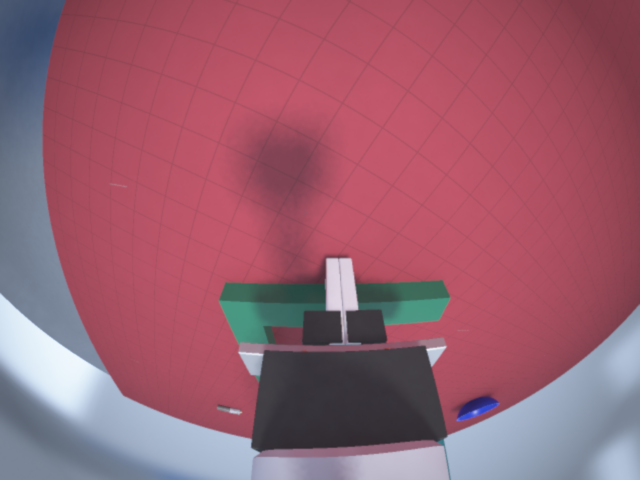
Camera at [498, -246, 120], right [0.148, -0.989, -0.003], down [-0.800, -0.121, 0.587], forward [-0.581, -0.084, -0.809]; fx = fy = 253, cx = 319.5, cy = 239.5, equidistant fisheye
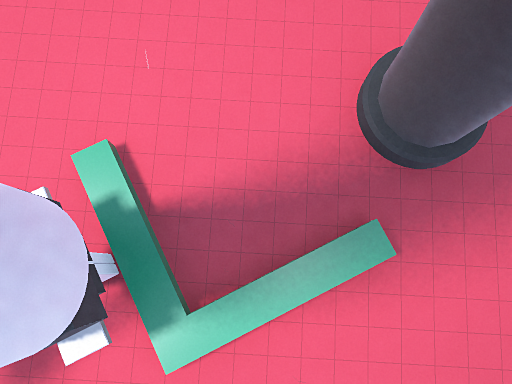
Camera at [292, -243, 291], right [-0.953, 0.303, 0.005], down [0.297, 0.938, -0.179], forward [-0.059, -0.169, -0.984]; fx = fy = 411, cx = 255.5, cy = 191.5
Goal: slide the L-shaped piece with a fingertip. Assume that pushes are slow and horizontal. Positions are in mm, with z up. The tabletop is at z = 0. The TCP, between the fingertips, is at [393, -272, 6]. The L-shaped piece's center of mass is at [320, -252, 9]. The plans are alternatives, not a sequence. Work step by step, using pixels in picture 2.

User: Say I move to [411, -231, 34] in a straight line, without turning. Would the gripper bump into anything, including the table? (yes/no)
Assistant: Path of the gripper's tip: [98, 271] to [68, 348]
Height above the table: 6 mm to 34 mm
Nothing is in the way.
Answer: no

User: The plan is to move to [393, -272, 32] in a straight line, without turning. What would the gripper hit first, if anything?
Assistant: Path of the gripper's tip: [98, 271] to [83, 271]
Height above the table: 6 mm to 32 mm
Nothing is in the way.
Answer: Nothing

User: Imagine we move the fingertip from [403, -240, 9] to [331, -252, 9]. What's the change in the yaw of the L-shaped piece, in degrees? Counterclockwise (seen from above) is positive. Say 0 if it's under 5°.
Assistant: Center of mass: [210, 266]
Path: [93, 323] to [194, 272]
Looking along the push, its line passes 1 mm left of the center of mass.
That leaves almost no lever to turn it.
Answer: 0

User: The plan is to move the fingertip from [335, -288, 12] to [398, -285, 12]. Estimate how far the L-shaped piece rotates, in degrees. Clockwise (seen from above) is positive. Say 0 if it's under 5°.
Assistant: Center of mass: [210, 266]
Path: [173, 222] to [83, 255]
Looking along the push, its line passes 37 mm right of the center of mass.
Pushing on the right turns it counterclockwise.
Answer: -16

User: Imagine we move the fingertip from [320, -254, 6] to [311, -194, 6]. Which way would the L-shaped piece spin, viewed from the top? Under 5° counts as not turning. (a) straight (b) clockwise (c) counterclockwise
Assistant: Center of mass: [210, 266]
Path: [209, 263] to [249, 348]
The line of the push goes through the center of mass.
That leaves almost no lever to turn it.
Answer: a
